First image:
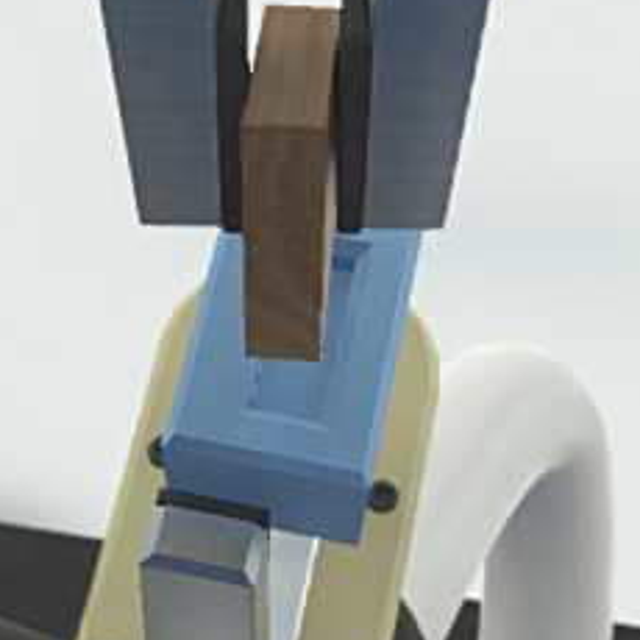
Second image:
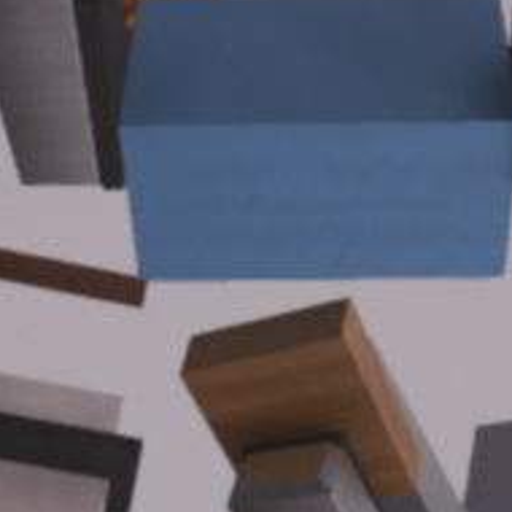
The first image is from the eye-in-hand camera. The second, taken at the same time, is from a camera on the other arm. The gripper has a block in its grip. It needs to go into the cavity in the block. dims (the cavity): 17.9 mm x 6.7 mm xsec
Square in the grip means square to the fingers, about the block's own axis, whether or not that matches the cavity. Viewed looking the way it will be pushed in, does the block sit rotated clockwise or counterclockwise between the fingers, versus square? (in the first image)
clockwise

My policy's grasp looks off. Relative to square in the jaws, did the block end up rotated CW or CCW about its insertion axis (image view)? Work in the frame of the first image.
CW

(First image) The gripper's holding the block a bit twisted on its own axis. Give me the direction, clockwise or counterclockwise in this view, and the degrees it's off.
Clockwise, 4°

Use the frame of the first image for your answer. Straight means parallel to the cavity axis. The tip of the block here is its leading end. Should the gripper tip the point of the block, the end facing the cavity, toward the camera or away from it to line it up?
Away from it

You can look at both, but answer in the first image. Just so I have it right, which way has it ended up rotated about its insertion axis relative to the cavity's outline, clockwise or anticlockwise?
Anticlockwise

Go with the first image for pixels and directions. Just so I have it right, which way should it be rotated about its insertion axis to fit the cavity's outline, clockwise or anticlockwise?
Clockwise

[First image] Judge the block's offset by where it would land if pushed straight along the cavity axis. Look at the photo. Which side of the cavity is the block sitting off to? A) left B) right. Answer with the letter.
A

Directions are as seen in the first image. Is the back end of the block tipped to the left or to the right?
left

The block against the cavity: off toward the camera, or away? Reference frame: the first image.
toward the camera
